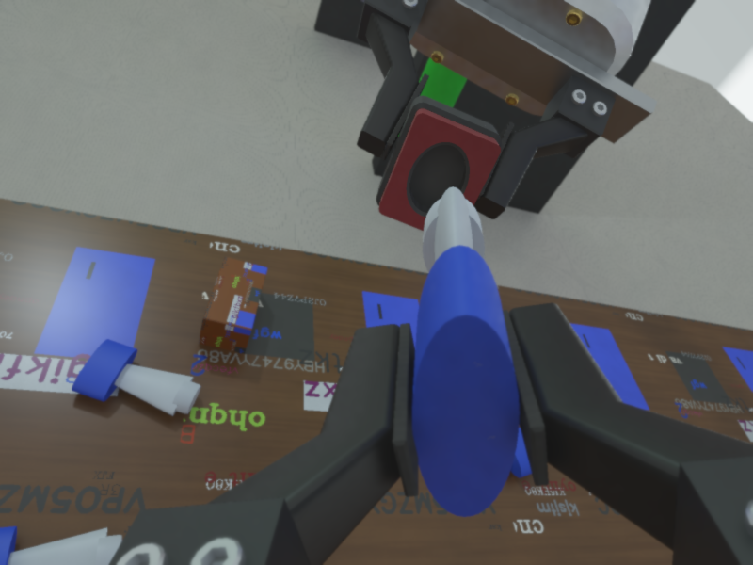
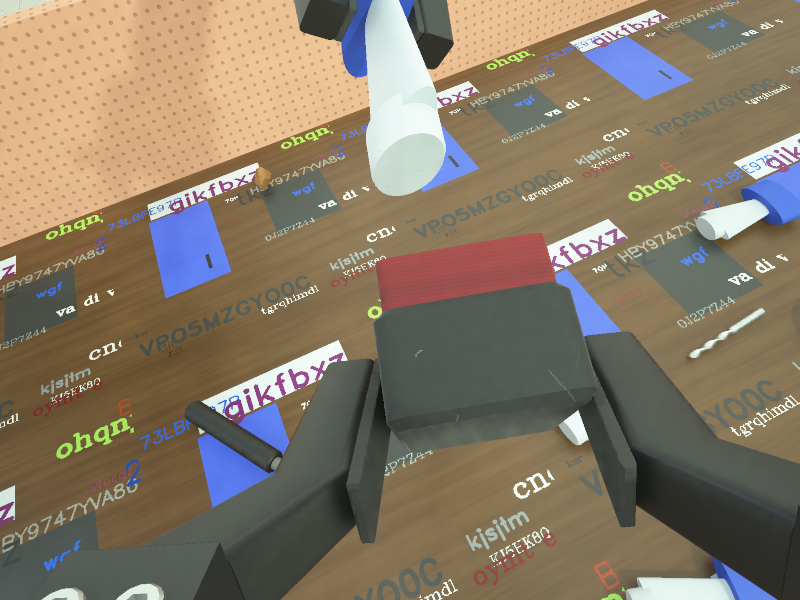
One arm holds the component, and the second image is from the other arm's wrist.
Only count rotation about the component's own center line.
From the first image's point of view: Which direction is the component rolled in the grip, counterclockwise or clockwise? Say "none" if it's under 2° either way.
Clockwise
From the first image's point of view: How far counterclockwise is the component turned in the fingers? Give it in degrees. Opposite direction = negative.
-7
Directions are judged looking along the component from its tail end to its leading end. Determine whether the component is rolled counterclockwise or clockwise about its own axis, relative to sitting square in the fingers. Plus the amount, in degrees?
7° clockwise
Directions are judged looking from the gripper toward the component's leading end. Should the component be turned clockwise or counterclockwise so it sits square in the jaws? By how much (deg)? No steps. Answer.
7° counterclockwise
